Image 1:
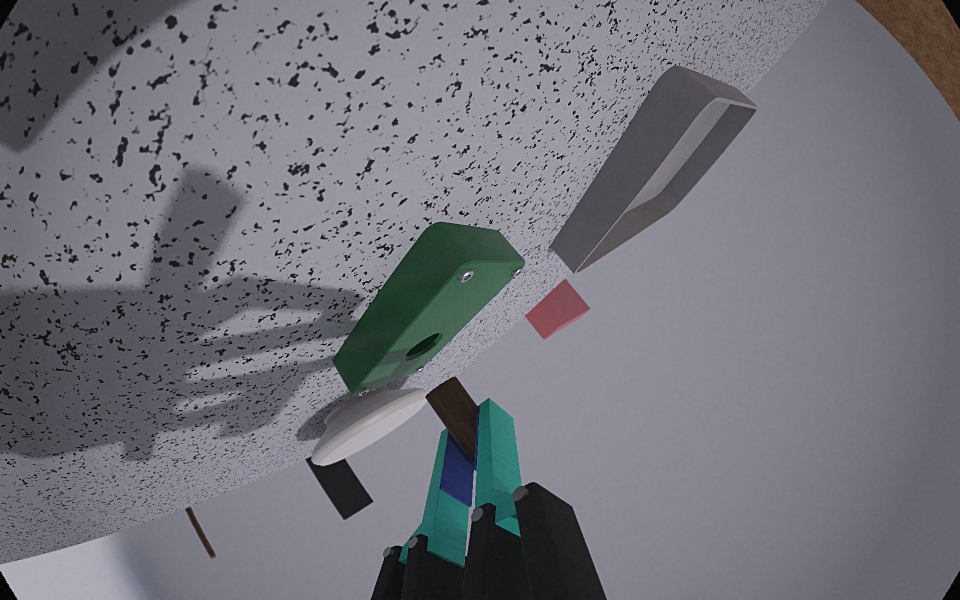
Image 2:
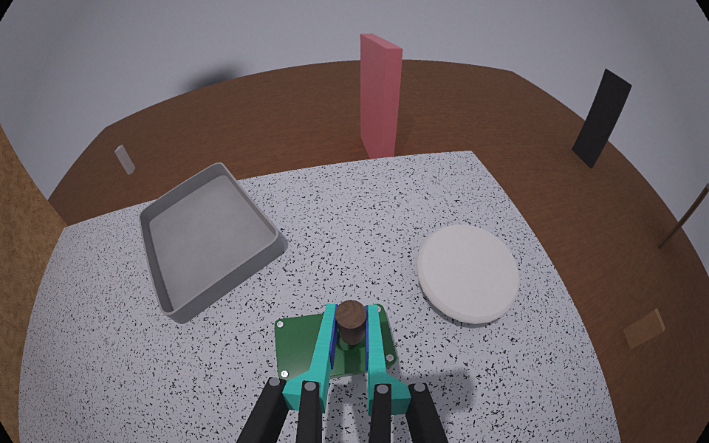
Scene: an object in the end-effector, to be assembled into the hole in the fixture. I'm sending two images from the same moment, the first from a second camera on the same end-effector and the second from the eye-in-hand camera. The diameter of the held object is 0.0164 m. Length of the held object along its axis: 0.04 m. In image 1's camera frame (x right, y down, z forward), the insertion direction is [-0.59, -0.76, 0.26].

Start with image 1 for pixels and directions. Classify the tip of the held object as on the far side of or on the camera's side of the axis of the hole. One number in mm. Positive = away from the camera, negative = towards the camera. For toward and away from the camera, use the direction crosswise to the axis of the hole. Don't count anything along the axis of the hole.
1.4
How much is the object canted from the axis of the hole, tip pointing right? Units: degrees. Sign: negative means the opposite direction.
0
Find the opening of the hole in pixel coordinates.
(424,346)
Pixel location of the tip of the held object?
(440,387)
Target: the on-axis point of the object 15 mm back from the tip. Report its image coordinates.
(460,415)
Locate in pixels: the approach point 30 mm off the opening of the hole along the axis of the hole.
(463,402)
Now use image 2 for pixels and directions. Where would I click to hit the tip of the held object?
(352,333)
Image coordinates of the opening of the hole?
(346,338)
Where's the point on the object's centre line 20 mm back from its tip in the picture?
(351,324)
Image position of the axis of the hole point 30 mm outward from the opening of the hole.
(344,327)
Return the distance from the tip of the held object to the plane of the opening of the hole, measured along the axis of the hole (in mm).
18.7
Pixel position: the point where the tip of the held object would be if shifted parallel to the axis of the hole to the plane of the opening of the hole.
(352,339)
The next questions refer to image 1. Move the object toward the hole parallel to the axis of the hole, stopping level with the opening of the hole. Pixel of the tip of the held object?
(416,352)
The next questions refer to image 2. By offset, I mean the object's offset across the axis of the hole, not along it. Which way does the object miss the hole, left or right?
right
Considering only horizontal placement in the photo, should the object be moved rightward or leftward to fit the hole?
It should be moved leftward.
